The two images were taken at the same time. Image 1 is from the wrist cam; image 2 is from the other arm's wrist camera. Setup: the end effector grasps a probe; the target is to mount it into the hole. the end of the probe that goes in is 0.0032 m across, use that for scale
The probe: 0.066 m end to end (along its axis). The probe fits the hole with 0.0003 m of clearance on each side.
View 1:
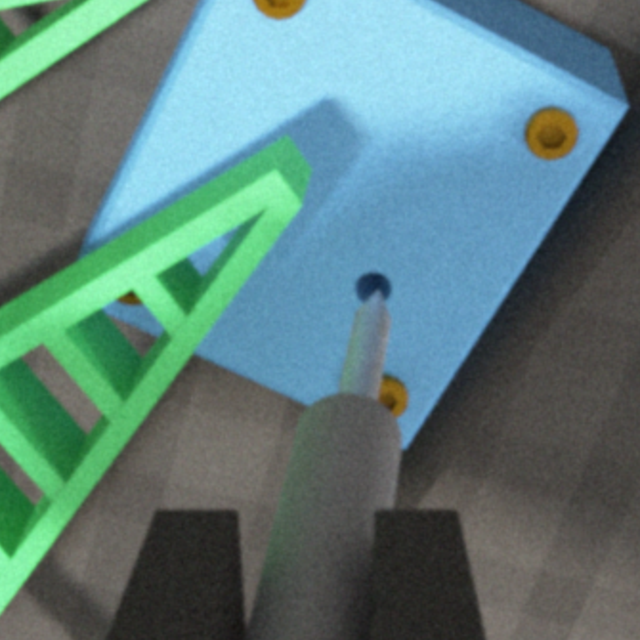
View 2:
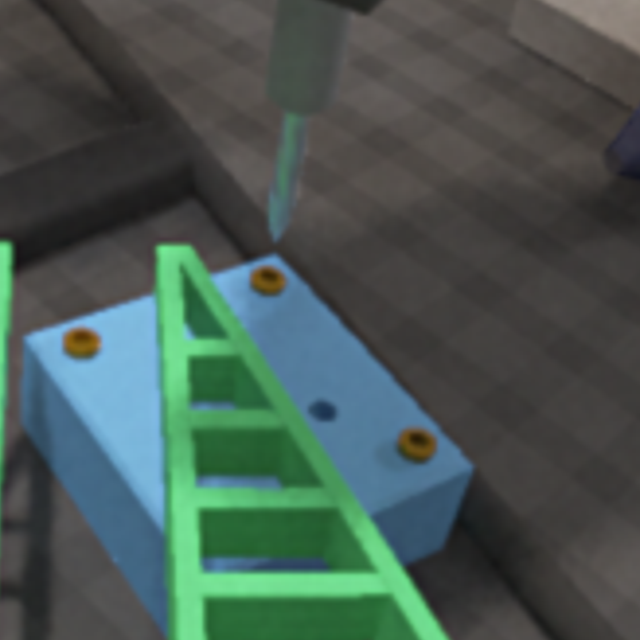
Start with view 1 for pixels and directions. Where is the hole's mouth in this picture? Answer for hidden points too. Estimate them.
(373,288)
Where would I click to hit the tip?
(377,293)
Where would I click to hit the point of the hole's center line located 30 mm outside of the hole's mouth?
(368,449)
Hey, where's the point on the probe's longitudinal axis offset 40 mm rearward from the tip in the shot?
(319,588)
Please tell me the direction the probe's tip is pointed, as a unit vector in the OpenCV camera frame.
[0.10, -0.53, 0.84]
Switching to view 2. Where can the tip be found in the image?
(275,239)
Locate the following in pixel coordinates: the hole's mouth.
(323,411)
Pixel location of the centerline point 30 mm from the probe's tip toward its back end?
(310,33)
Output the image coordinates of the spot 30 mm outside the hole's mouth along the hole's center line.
(369,226)
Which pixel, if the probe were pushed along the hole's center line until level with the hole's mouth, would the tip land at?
(250,371)
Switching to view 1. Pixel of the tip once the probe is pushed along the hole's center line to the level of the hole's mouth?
(380,189)
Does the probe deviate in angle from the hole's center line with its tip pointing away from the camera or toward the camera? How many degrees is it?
Toward, 1.5°
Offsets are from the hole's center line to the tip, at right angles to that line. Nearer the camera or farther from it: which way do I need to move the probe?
Farther from it.
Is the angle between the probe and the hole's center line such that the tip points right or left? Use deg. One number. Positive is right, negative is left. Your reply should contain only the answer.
4.8
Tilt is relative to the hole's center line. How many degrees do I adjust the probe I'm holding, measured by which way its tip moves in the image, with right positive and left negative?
-4.8°
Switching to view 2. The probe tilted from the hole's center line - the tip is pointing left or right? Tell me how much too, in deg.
Right, 0.2°
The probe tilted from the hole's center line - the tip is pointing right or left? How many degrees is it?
Right, 0.2°
